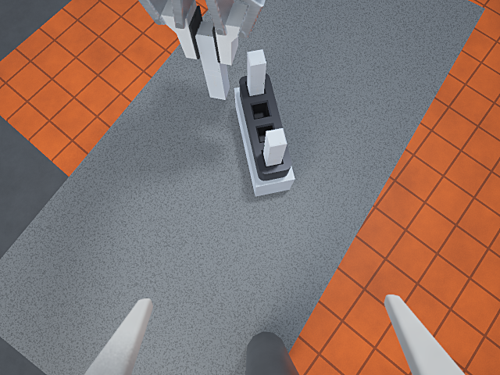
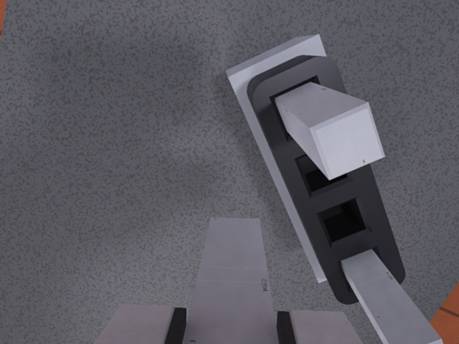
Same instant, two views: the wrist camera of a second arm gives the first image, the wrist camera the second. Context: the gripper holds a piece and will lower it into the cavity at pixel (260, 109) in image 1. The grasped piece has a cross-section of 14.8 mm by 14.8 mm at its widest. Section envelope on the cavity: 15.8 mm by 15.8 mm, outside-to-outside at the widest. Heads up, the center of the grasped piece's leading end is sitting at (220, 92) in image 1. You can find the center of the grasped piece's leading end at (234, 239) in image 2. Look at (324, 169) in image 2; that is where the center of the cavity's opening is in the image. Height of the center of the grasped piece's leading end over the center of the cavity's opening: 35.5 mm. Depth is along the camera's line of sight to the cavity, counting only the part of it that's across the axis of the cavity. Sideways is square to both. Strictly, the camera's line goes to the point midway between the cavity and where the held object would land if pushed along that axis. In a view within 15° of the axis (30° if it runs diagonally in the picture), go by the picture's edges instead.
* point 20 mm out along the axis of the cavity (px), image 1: (261, 99)
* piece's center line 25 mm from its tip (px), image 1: (216, 73)
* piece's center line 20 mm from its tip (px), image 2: (233, 271)
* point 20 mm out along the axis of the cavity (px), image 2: (341, 188)
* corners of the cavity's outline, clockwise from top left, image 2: (299, 160), (337, 144), (349, 178), (312, 193)
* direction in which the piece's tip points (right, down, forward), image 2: [0.03, -0.23, 0.97]
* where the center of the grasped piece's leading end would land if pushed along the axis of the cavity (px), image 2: (230, 194)
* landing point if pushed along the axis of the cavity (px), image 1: (223, 111)
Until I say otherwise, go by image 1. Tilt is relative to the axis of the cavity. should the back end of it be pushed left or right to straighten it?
right
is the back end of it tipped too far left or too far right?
left
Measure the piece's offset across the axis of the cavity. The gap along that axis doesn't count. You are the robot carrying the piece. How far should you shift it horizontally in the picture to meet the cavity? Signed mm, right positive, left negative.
+39.3 mm
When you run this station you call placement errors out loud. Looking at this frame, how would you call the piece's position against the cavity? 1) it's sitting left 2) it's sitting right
1
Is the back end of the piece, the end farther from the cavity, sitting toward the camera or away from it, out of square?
Away from it
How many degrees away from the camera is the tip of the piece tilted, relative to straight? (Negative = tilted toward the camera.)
-7.2°
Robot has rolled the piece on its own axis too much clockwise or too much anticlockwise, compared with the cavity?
clockwise
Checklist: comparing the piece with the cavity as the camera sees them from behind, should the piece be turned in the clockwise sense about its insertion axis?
No
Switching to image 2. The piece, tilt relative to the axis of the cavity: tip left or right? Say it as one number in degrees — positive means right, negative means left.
0.5
